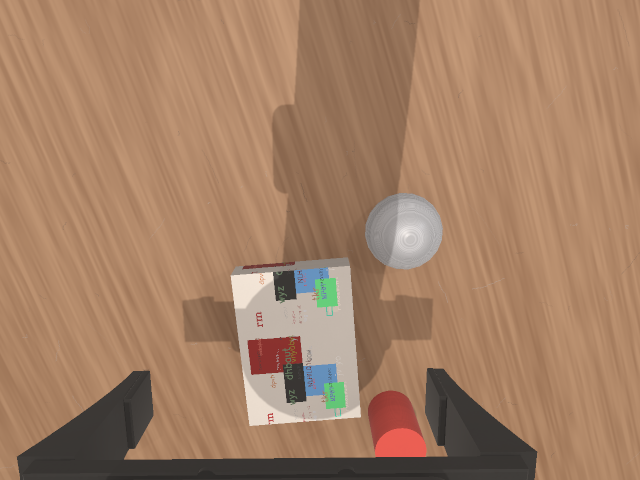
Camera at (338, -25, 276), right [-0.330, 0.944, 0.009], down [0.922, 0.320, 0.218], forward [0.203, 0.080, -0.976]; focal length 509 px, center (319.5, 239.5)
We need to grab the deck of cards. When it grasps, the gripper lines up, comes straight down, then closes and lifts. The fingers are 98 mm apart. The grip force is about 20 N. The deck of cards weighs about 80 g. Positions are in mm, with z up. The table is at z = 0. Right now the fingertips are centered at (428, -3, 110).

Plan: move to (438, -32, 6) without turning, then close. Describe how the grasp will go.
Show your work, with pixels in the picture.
Open fingertips: (156, 297) and (333, 296)
Their height above the table: 6 mm
Way in: a finger hits the deck of cards at (337, 287).
Answer: A finger hits the deck of cards on the way in.
